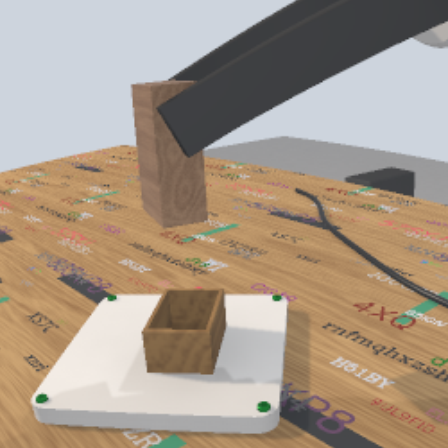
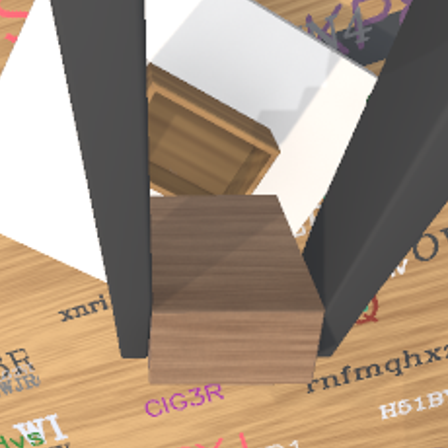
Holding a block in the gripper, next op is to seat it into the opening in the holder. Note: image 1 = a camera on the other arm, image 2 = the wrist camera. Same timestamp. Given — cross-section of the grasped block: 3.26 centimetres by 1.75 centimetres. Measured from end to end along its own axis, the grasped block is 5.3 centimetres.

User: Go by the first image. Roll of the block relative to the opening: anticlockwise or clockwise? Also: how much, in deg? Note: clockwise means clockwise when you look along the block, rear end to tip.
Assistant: anticlockwise, 28.4°
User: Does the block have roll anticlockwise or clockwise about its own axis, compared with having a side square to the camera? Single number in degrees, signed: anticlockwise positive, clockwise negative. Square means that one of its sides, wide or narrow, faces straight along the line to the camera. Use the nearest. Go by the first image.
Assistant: 14.8
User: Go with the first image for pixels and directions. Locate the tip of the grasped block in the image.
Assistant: (173, 214)
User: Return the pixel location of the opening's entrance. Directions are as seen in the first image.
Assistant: (185, 308)
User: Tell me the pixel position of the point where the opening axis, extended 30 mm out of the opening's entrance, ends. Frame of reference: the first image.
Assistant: (179, 241)
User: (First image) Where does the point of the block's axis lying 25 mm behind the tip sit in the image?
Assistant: (168, 153)
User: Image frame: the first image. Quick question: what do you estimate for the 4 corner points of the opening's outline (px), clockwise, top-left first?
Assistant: (168, 290), (219, 289), (205, 329), (147, 329)
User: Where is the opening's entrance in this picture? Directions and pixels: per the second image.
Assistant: (192, 159)
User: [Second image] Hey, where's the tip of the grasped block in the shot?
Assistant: (206, 227)
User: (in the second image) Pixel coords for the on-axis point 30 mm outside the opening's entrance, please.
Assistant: (203, 203)
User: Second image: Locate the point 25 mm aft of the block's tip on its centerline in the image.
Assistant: (218, 278)
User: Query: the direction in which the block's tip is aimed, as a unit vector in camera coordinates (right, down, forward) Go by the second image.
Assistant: [0.00, -0.58, 0.82]
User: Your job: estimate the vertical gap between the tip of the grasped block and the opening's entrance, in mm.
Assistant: 41 mm
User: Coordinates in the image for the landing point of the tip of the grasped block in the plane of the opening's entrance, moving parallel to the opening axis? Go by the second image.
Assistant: (191, 163)
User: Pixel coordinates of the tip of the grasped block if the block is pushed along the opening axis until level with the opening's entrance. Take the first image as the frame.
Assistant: (182, 308)
